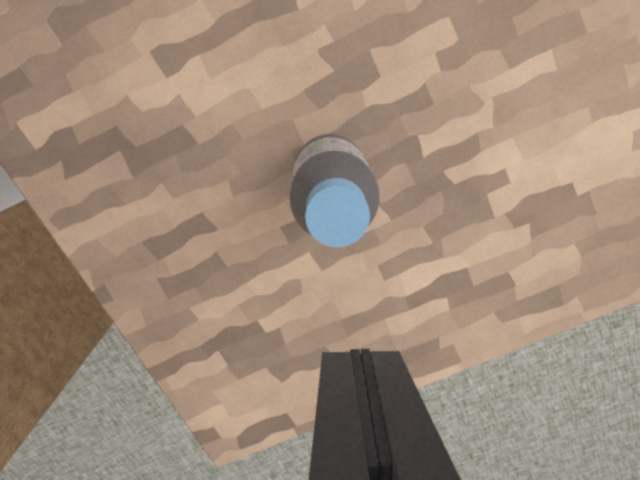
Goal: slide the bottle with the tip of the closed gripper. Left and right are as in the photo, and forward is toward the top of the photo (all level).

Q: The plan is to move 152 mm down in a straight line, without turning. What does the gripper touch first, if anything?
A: The bottle
